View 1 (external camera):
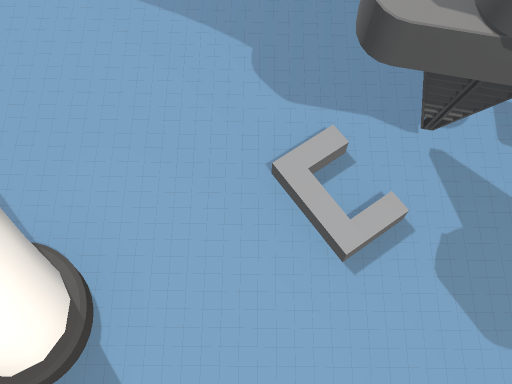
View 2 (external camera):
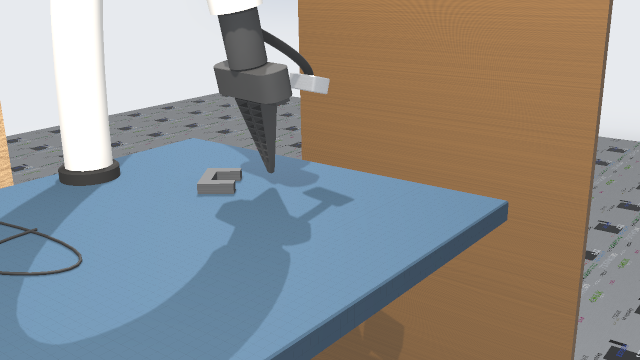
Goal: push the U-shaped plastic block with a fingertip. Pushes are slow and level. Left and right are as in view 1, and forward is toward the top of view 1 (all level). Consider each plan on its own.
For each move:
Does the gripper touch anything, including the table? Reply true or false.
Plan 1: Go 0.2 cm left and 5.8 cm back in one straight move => false
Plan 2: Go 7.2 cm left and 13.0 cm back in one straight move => false
